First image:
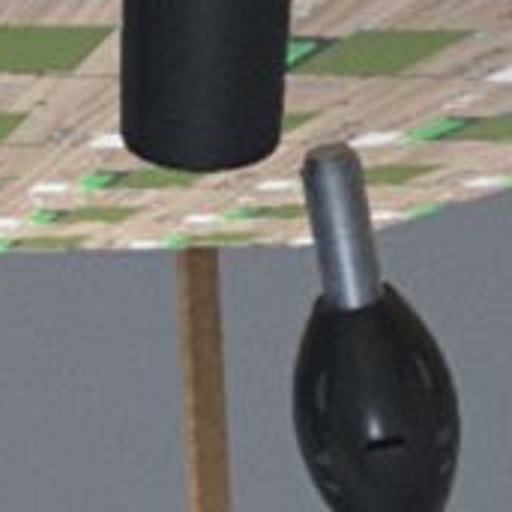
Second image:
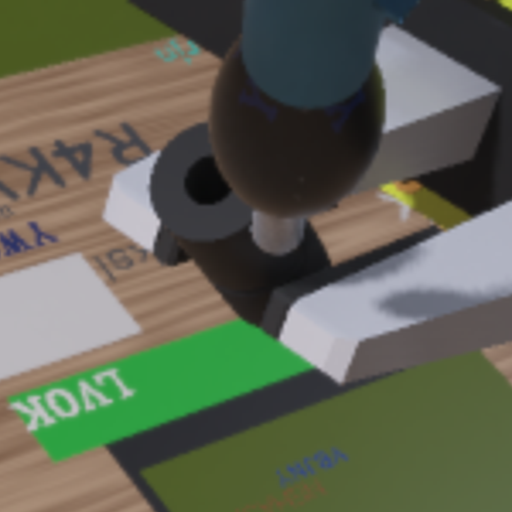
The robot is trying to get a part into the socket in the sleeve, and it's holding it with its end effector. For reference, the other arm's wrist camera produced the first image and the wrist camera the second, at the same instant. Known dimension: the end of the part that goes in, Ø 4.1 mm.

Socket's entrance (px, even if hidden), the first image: [200, 134]
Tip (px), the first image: [327, 150]
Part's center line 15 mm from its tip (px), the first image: [364, 354]
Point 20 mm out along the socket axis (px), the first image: [189, 385]
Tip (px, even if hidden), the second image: [276, 234]
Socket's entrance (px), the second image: [209, 180]
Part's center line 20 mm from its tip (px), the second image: [296, 118]
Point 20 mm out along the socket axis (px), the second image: [129, 65]
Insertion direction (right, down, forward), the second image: [0.28, 0.18, 0.94]
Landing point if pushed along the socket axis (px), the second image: [281, 242]
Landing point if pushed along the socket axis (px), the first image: [329, 126]

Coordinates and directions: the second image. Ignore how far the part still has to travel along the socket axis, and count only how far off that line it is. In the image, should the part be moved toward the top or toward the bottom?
Top

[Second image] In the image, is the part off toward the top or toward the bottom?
Bottom

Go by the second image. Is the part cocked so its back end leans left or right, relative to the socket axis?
Right

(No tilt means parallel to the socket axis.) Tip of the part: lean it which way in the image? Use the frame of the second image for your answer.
Right

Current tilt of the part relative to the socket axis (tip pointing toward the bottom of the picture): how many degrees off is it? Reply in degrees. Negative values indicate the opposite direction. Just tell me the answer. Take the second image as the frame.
0

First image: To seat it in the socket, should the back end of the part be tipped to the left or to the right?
left

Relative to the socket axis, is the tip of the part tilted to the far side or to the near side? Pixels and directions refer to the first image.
Far side

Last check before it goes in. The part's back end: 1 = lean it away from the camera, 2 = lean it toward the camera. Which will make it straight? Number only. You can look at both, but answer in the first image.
1
